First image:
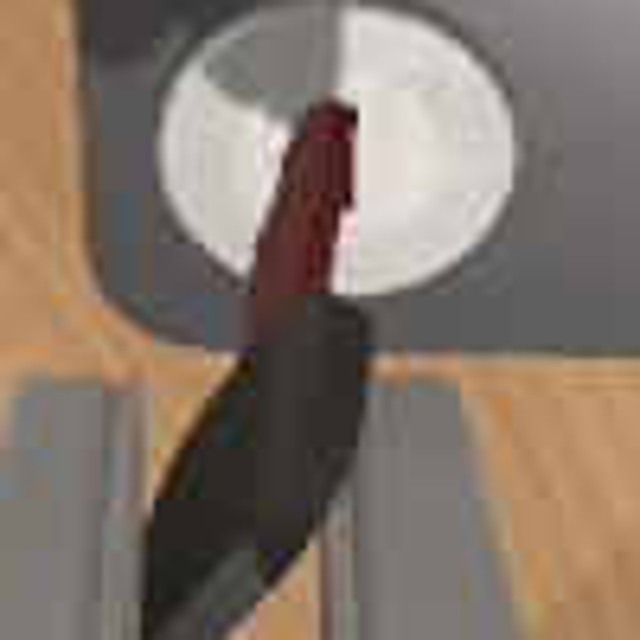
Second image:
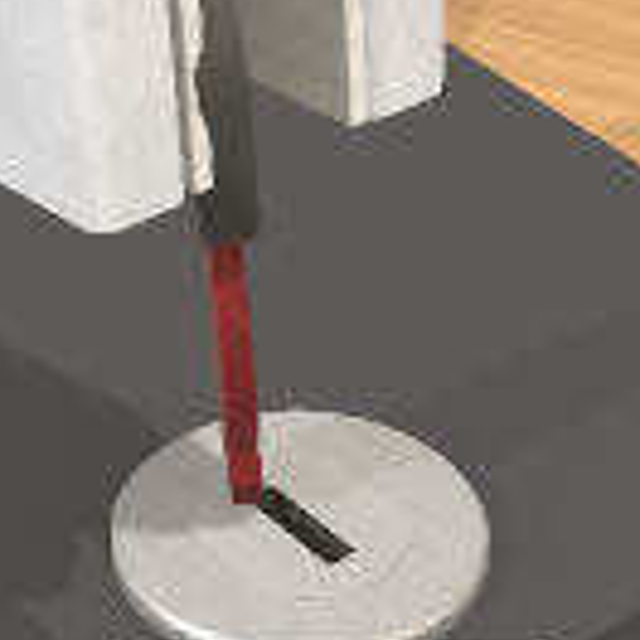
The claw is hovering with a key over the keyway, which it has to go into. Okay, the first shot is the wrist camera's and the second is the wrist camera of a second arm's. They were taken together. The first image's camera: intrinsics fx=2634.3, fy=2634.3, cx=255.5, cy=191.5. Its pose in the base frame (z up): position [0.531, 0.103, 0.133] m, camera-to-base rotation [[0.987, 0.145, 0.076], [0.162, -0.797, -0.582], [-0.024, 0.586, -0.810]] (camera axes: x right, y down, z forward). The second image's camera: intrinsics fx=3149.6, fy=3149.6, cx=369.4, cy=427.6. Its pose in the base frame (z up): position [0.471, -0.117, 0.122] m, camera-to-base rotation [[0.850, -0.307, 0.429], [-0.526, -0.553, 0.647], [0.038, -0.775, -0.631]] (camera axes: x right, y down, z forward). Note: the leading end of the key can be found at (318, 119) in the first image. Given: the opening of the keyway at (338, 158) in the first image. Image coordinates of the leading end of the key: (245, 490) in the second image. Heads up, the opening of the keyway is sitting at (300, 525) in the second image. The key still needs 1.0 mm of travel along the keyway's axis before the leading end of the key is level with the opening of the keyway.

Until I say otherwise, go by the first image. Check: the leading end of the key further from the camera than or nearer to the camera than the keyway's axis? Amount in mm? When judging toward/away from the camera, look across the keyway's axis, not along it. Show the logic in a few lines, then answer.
The first image: tip at (318, 119), keyway at (338, 158)
The second image: tip at (245, 490), keyway at (300, 525)
Let g be the gap along the axis, d the offset away from the first image's camera, and s the offset to the right in the first image
s ≈ -1.3 mm
In the first image it looks -2.5 mm out along the axis: 0.58 g + 0.82 d + 0.01 s = -2.5
In the second image it looks 2.0 mm out along the axis: 0.76 g - 0.49 d + 0.44 s = 2.0
Solving: g = 1.0 mm, d = -3.7 mm
Answer: nearer, 3.7 mm
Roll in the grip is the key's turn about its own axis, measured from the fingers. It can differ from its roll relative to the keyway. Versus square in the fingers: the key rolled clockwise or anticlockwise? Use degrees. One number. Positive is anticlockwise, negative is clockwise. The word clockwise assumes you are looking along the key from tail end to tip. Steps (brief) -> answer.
Across its tip, its midline runs from (305, 112) to (330, 127)
Square in the fingers, that would run from (303, 118) to (332, 120)
So it's rolled about 32° clockwise
Answer: -32
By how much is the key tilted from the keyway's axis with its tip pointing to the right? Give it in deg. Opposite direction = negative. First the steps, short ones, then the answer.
Tip at (318, 119)
30 mm back along its center line: (257, 431)
If it were straight, that would be at (315, 434)
The difference has a component of 57.7 px to the left
At about 18.6 px/mm, that's 57.7 / 18.6 = 3.1 mm
Its tail end leans asin(3.1 / 30) = 6° that way, so its tip points to the right
Answer: 6
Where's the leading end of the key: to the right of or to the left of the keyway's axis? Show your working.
Tip at (318, 119), keyway at (338, 158)
Gap along the axis ≈ 1.0 mm
Pushed straight in, it lands at (318, 110)
Its miss has a component of 20.2 px to the left
Scale that way ≈ 15.71 px/mm
Offset = 20.2 / 15.71 = 1.3 mm
Answer: left
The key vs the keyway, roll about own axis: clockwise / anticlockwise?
clockwise
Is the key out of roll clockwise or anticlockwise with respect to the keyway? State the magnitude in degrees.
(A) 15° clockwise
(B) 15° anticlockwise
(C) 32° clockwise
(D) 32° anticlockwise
C
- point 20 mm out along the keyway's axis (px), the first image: (338, 357)
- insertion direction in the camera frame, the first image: [0.02, -0.59, 0.81]
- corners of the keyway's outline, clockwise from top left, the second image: (245, 499), (272, 484), (357, 551), (329, 566)
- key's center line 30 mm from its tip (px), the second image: (209, 101)
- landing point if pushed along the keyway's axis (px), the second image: (245, 503)
